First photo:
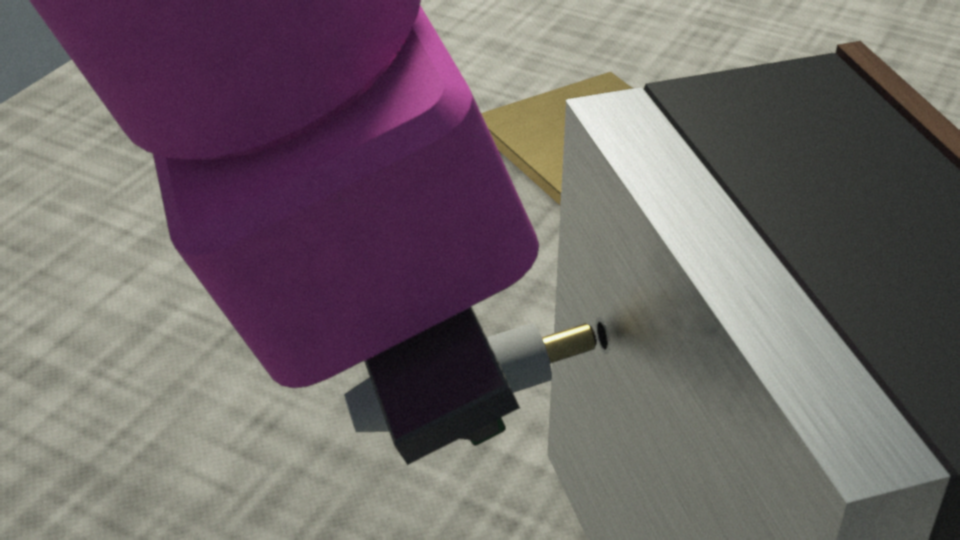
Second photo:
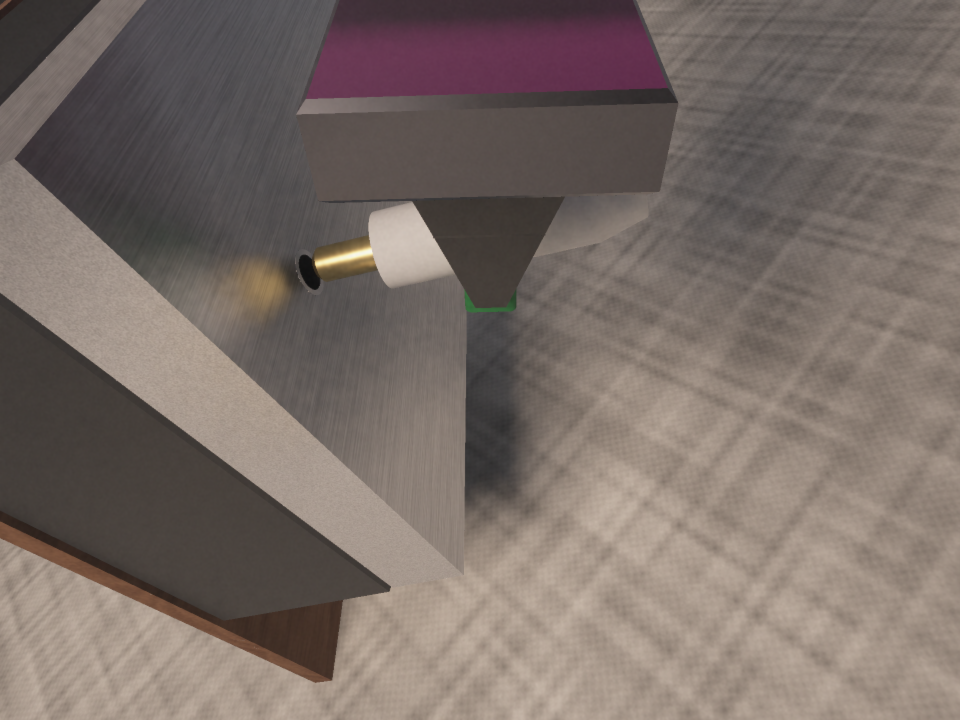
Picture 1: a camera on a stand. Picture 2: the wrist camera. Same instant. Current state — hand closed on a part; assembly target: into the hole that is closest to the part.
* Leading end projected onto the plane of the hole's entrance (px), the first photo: (602, 333)
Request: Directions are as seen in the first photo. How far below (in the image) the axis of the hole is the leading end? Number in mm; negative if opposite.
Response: -0.5
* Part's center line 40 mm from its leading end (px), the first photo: (399, 397)
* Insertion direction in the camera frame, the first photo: [0.95, -0.19, 0.24]
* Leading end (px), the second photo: (317, 265)
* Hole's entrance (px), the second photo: (309, 272)
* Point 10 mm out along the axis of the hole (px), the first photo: (554, 345)
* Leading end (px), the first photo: (593, 335)
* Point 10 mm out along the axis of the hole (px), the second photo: (365, 252)
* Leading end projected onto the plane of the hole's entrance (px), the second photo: (307, 269)
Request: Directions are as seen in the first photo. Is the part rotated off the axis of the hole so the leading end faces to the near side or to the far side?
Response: Near side
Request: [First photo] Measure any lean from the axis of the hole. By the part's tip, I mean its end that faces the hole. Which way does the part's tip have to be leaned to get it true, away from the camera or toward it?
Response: Away
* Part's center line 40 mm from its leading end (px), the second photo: (573, 205)
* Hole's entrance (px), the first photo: (602, 335)
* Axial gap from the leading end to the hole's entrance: 1.9 mm
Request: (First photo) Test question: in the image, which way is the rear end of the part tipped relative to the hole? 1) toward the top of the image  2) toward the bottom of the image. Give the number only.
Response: 2
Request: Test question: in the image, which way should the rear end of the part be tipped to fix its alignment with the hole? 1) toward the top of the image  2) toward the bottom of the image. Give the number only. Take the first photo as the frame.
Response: 1
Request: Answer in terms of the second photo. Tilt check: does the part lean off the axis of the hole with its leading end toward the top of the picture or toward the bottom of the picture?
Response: Up
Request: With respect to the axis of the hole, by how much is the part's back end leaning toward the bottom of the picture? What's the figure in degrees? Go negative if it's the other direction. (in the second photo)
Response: 5.6
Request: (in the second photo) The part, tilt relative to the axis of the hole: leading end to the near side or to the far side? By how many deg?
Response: Near side, 4.6°
